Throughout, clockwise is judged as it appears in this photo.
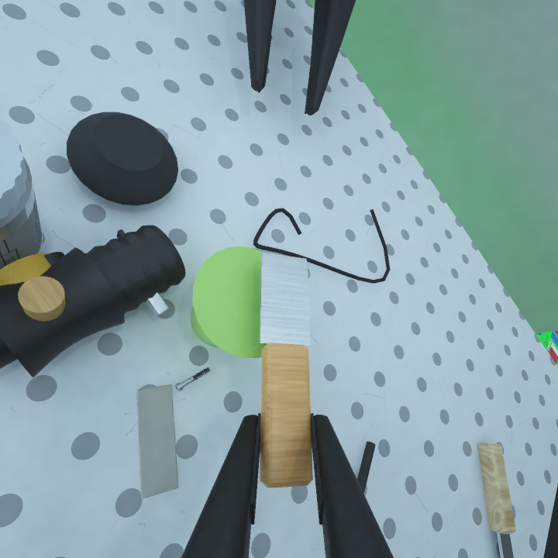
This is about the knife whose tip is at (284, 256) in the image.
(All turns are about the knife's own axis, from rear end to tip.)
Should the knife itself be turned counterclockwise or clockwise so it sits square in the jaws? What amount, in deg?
19 degrees counterclockwise
